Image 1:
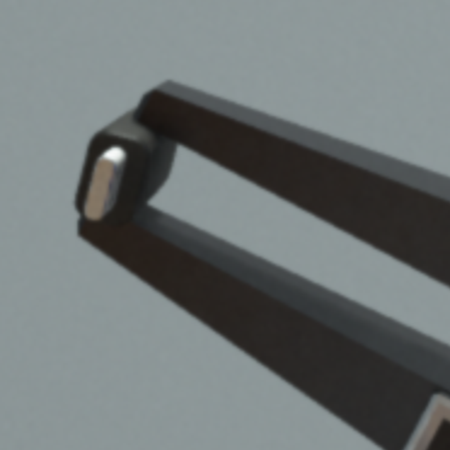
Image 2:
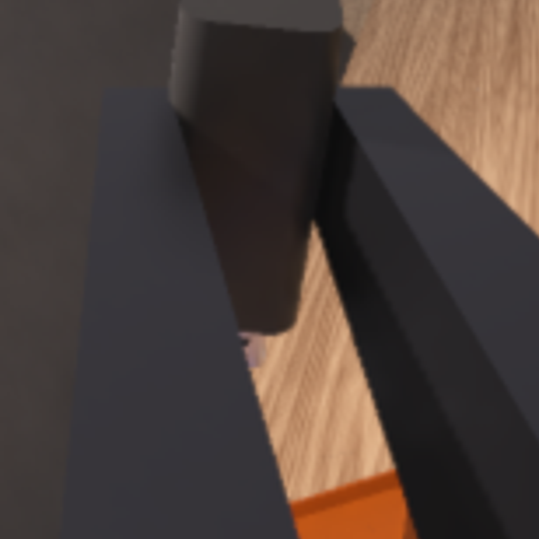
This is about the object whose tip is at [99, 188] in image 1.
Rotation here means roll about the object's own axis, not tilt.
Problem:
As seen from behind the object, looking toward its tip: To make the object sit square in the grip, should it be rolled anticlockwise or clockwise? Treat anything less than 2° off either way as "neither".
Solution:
Anticlockwise

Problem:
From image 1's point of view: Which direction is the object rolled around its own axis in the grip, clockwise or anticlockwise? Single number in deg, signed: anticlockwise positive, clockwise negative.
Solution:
13
